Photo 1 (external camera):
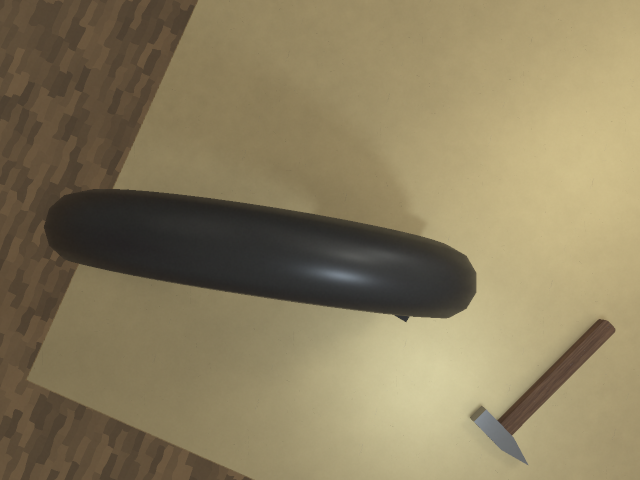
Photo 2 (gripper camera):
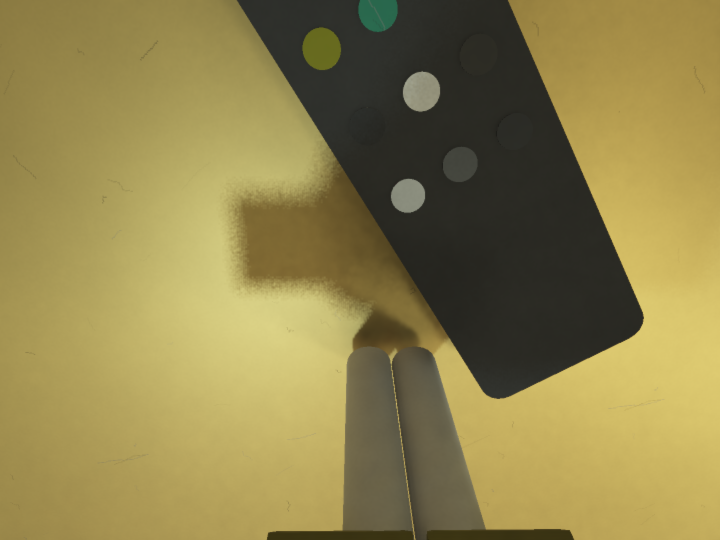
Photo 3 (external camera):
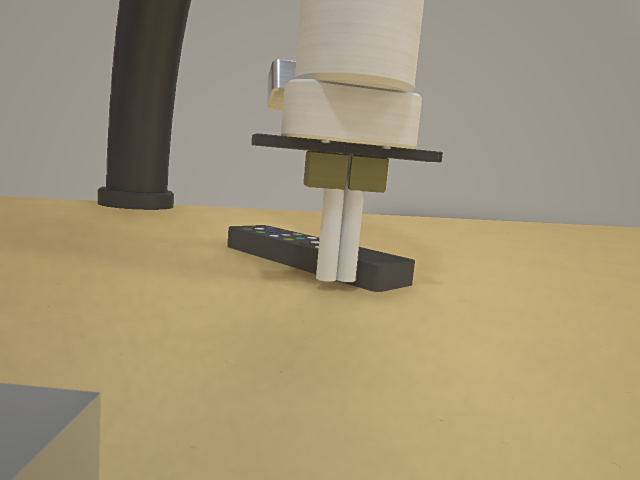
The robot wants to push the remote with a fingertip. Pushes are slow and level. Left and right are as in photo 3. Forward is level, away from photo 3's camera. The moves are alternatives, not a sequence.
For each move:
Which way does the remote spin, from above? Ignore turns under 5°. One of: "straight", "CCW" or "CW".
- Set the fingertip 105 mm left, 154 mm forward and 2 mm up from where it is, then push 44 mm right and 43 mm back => straight
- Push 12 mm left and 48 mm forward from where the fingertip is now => CCW
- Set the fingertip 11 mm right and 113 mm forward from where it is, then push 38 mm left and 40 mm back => CCW
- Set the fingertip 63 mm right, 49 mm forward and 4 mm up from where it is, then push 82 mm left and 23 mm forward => CW
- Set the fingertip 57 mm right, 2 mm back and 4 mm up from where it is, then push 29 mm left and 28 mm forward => straight
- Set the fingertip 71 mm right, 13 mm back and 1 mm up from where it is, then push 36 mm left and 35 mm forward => straight
